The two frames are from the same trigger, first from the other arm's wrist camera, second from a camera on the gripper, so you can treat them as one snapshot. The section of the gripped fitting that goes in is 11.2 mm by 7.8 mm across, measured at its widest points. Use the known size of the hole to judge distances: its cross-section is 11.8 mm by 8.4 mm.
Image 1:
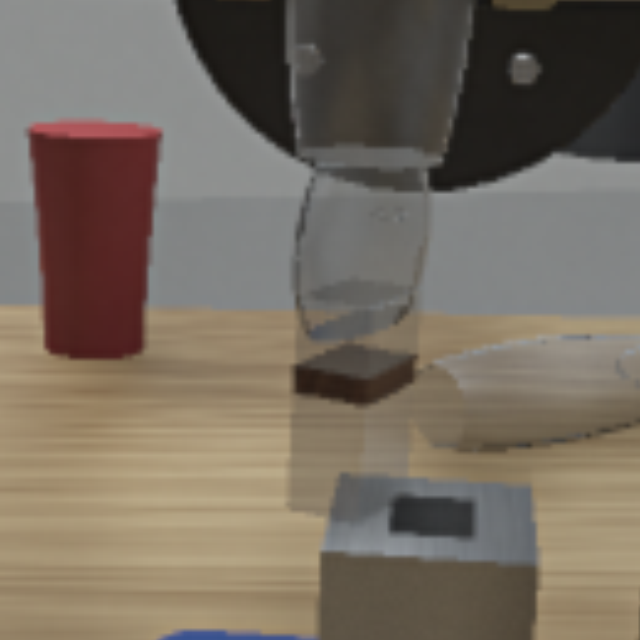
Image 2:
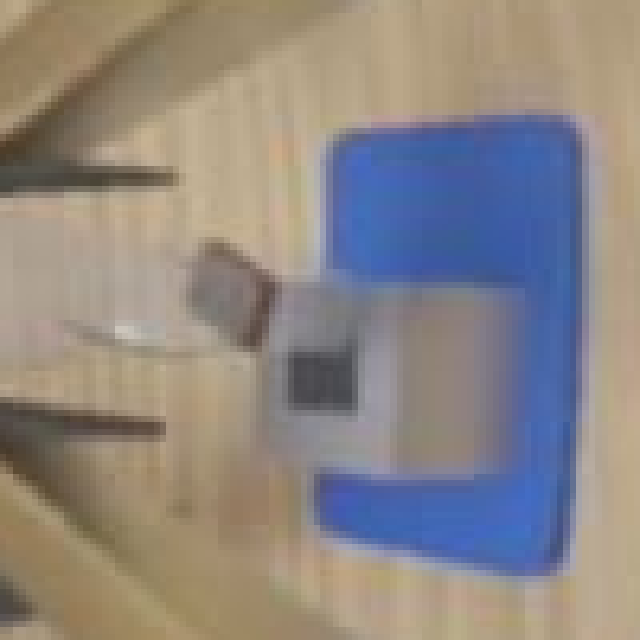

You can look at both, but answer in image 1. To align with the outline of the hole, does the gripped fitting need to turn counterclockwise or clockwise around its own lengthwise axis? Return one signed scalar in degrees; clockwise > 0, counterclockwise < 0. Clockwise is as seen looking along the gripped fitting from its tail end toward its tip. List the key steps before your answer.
Across its tip, its midline runs from [314, 495] to [381, 510]
Matched to the hole, that would run from [310, 499] to [384, 505]
So it's rolled about 22° clockwise
So: -22
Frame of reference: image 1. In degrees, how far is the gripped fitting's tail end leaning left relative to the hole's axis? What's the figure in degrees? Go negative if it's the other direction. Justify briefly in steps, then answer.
Tip at [347, 502]
30 mm back along its center line: [367, 203]
If it were straight, that would be at [361, 202]
The difference has a component of 6.2 px right
At about 10.57 px/mm, that's 6.2 / 10.57 = 0.6 mm
Its tail end leans asin(0.6 / 30) = 1° that way, so its tip points left
So: -1
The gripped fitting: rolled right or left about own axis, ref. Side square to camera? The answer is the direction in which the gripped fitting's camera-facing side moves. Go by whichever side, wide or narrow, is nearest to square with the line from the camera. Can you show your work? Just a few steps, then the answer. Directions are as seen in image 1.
Across its tip, its midline runs from [314, 495] to [381, 510]
Square to the camera, that would run from [310, 500] to [384, 505]
So it's rolled about 25° left
So: left
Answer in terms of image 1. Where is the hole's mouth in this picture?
[432, 516]
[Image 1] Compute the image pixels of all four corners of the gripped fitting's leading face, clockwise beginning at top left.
[289, 509], [338, 481], [403, 495], [357, 525]
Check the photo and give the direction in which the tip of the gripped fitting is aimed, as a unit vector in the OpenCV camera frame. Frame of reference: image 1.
[-0.06, 0.96, 0.28]
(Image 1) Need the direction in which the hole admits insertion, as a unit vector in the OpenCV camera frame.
[-0.04, 0.96, 0.28]
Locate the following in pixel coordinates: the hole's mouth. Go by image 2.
[322, 374]
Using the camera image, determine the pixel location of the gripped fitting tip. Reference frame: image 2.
[323, 295]
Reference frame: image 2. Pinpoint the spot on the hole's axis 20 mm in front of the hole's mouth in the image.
[181, 373]
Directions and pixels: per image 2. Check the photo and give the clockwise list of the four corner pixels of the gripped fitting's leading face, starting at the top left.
[302, 245], [361, 283], [343, 347], [286, 307]
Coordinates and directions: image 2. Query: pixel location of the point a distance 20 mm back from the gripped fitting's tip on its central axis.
[180, 294]
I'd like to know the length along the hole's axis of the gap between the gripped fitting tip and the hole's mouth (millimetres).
0.7
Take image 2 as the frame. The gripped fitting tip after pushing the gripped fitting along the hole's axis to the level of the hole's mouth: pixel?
[327, 295]
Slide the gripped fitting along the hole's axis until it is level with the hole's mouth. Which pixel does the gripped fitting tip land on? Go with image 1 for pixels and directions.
[347, 509]
